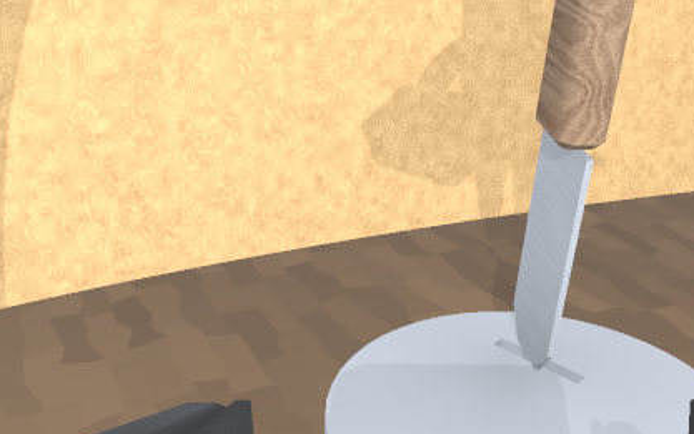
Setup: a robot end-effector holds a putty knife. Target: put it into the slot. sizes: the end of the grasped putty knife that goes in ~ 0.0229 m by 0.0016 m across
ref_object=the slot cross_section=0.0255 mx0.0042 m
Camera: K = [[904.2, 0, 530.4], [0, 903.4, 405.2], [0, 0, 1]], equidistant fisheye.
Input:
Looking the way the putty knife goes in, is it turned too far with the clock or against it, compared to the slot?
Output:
With it
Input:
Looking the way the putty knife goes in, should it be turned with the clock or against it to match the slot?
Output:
Against it
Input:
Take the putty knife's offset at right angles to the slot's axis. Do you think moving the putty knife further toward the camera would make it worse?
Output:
Yes
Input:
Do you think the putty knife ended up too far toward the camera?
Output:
Yes
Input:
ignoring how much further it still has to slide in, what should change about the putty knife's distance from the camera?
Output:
make it farther
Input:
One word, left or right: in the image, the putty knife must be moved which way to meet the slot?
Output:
right
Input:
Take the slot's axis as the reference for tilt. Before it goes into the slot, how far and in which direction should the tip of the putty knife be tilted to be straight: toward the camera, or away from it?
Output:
6° toward the camera
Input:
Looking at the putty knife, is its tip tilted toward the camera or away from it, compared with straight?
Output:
away
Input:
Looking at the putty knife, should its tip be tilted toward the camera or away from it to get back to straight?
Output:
toward
